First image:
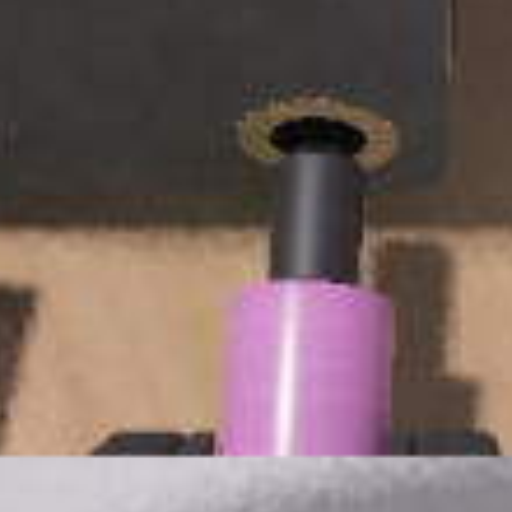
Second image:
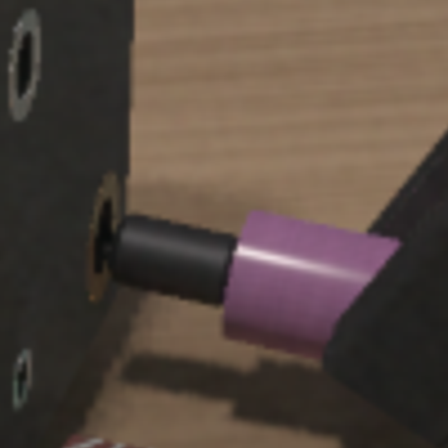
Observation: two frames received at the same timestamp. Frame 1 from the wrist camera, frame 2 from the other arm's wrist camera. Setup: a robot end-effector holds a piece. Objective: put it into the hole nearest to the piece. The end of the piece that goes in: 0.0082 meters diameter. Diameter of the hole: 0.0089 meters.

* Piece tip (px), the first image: (321, 157)
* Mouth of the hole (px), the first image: (318, 139)
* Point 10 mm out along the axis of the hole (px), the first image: (313, 240)
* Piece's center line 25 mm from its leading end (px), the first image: (305, 427)
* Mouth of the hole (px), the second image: (103, 237)
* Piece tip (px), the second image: (114, 246)
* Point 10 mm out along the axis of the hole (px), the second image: (192, 248)
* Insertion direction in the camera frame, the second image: [-0.94, -0.13, 0.30]
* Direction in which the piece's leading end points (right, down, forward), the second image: [-0.93, -0.23, 0.28]
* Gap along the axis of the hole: 1 mm
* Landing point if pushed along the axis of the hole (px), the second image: (103, 244)
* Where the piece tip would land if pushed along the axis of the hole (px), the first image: (322, 144)
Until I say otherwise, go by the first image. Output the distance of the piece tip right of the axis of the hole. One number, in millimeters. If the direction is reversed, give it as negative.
0
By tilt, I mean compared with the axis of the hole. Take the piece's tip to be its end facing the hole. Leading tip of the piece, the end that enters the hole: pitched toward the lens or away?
Toward the lens
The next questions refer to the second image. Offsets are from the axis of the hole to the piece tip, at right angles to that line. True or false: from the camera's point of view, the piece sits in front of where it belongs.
False
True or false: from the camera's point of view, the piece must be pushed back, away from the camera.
False
